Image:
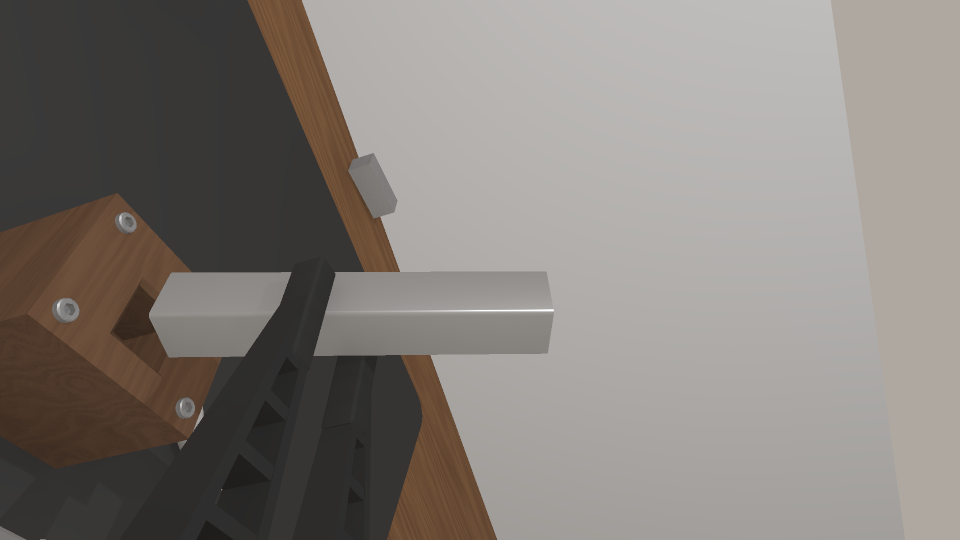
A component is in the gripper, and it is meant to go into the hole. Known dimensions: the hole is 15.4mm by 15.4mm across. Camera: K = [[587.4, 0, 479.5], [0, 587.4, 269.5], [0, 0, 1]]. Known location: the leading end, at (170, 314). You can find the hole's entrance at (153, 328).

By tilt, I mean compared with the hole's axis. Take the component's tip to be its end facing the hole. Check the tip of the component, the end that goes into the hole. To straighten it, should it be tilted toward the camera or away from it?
Away from it
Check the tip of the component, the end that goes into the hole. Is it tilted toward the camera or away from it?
Toward the camera
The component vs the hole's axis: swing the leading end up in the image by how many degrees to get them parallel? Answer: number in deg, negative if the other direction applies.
-15
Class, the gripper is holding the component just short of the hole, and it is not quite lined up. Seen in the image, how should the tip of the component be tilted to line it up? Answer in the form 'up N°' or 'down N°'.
down 15°
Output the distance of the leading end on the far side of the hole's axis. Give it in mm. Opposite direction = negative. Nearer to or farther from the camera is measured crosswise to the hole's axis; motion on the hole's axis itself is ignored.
-1.1
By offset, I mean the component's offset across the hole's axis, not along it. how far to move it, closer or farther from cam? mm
farther, 1.1 mm
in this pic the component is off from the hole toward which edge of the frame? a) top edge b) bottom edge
a
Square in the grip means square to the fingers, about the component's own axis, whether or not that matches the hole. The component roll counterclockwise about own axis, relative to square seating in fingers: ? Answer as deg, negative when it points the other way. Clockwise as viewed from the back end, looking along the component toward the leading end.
0
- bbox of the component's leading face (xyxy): [147, 270, 190, 359]
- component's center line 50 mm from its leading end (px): (380, 313)
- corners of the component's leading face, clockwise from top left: (172, 270), (190, 314), (169, 359), (147, 315)
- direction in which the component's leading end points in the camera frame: [-1.00, 0.00, -0.04]
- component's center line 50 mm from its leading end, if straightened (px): (358, 263)
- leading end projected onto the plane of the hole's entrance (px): (147, 321)
